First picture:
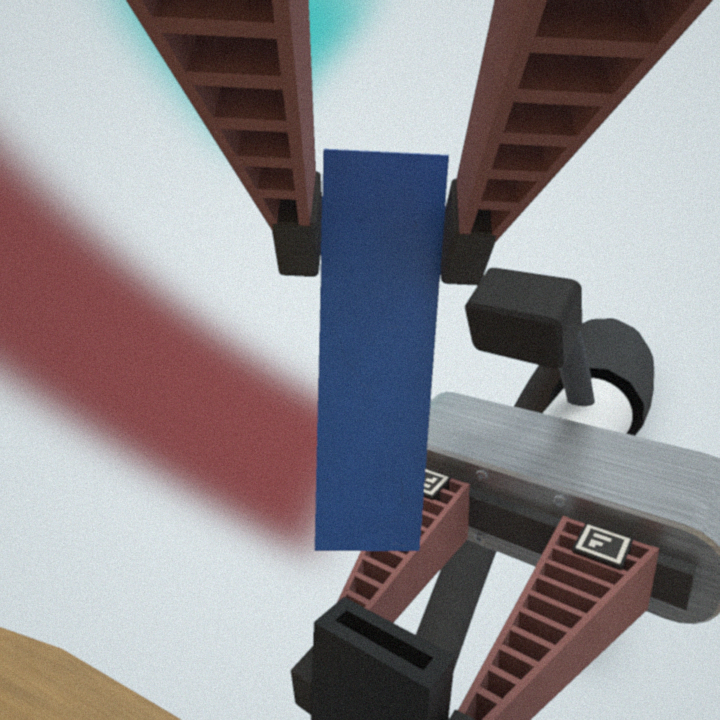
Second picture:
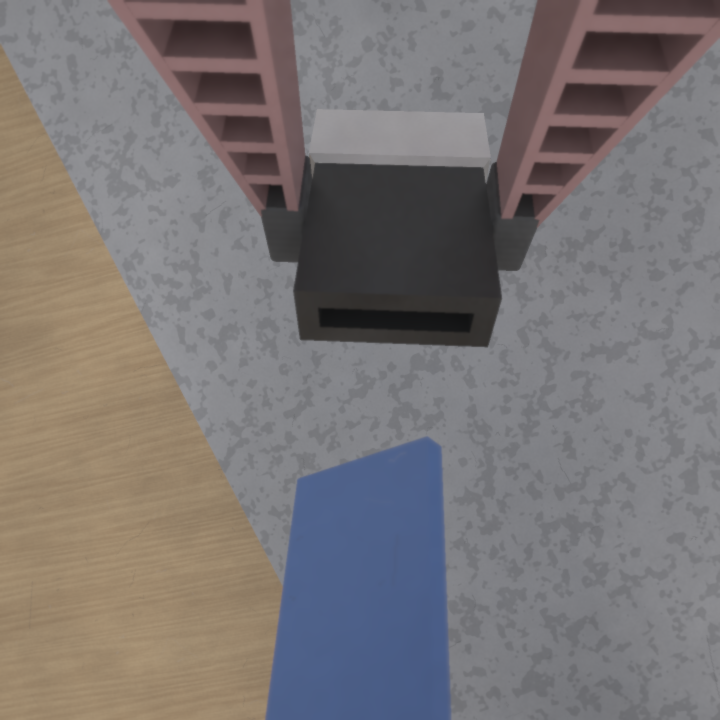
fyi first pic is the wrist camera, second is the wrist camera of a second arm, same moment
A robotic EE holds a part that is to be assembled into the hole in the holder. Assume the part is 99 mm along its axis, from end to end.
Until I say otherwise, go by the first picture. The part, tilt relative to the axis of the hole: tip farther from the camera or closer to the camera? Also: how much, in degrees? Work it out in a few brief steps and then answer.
Tip at (366, 547)
50 mm back along its center line: (375, 365)
If it were straight, that would be at (377, 365)
The difference has a component of 0.1 px closer to the camera
At about 1.05 px/mm, that's 0.1 / 1.05 = 0.1 mm
Its rear end leans asin(0.1 / 50) = 0° that way
So: 0 deg
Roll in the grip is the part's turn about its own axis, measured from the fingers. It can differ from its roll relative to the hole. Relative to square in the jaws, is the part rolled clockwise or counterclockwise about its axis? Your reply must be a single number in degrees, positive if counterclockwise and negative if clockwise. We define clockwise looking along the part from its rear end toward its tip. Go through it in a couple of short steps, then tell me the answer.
Across its tip, its midline runs from (314, 547) to (418, 547)
Square in the fingers, that would run from (314, 545) to (418, 549)
So it's rolled about 4° counterclockwise
So: +4
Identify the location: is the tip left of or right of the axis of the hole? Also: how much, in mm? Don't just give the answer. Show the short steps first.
Tip at (366, 547), hole at (382, 638)
Gap along the axis ≈ 28.6 mm
Pushed straight in, it lands at (361, 638)
Its miss has a component of 20.7 px left
Scale that way ≈ 3.6 px/mm
Offset = 20.7 / 3.6 = 5.8 mm
So: 5.8 mm left
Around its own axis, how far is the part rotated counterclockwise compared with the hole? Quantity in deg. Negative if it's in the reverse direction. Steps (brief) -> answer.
Across its tip, its midline runs from (314, 547) to (418, 547)
Matched to the hole, that would run from (326, 529) to (411, 567)
So it's rolled about 39° counterclockwise
So: +39
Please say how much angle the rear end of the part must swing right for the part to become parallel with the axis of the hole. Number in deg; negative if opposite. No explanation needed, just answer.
0
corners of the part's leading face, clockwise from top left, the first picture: (314, 543), (417, 543), (419, 551), (314, 551)
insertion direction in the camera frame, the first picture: [-0.05, 0.97, 0.25]
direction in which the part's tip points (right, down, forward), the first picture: [-0.04, 0.97, 0.25]
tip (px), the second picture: (364, 462)
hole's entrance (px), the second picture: (395, 320)
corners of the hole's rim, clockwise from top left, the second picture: (317, 307), (474, 313), (469, 332), (319, 327)
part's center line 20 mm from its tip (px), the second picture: (357, 588)
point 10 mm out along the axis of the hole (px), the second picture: (394, 361)
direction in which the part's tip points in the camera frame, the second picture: [0.06, -0.80, 0.60]
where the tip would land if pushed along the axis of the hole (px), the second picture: (371, 331)
